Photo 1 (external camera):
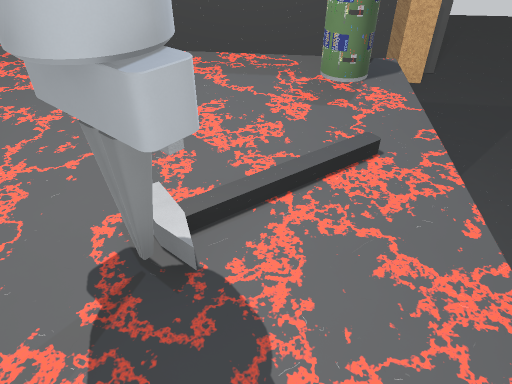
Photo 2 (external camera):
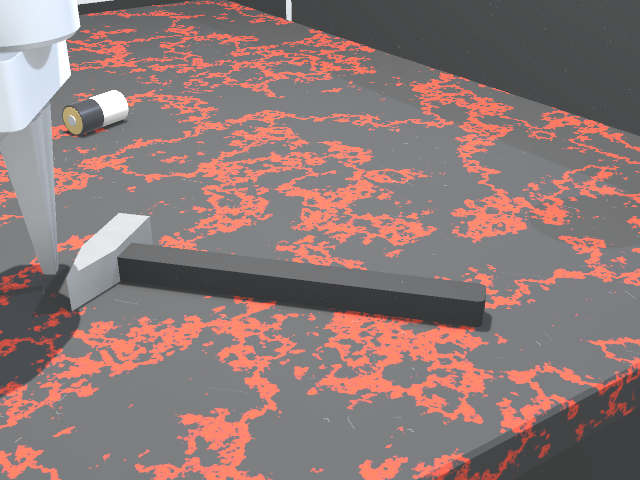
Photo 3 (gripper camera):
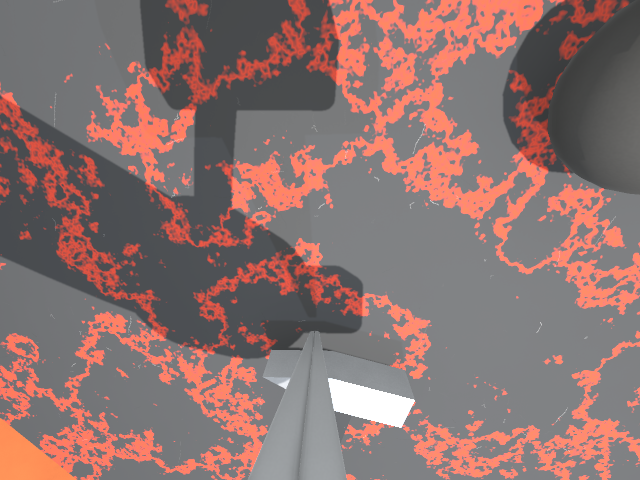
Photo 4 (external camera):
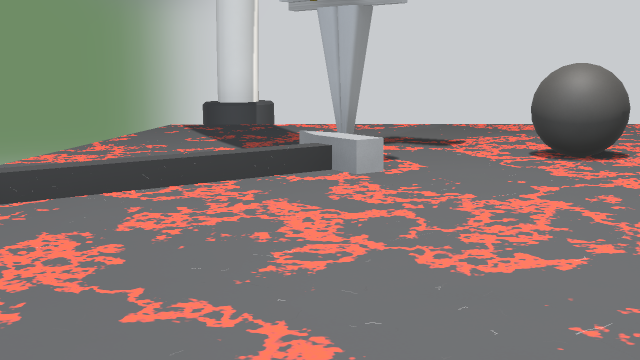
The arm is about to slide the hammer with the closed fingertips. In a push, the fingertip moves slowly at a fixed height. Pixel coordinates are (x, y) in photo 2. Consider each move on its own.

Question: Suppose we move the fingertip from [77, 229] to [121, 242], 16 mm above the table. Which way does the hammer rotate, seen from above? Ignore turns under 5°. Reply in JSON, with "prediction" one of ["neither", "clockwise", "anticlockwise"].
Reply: {"prediction": "neither"}

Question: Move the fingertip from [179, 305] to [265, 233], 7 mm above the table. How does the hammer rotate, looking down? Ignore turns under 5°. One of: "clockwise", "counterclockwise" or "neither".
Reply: counterclockwise

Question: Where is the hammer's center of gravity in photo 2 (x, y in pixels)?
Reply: [136, 257]
